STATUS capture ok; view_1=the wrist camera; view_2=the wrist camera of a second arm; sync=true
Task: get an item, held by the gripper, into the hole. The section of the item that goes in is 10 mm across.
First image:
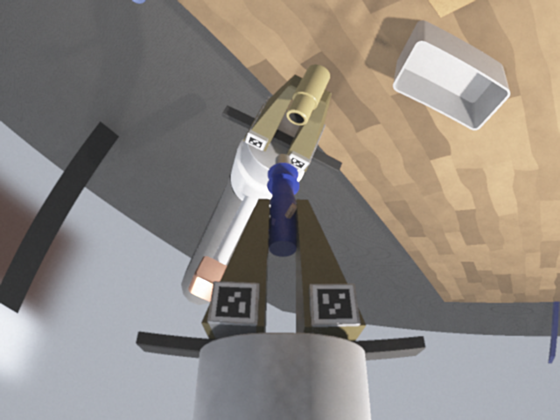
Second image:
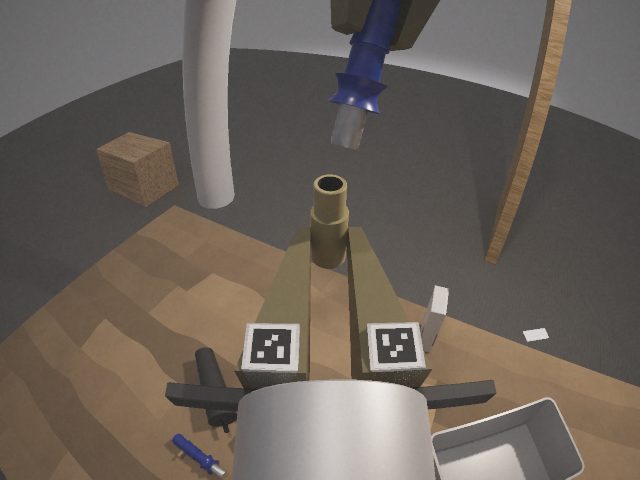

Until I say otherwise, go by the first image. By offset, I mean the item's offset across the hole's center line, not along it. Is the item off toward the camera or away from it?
away
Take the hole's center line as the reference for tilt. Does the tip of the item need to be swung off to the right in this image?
Yes.
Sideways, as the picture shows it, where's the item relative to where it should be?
Too far right
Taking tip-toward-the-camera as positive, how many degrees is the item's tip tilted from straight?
-25.6 degrees
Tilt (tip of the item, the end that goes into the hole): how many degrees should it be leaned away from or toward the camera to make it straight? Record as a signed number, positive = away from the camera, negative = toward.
-25.6°
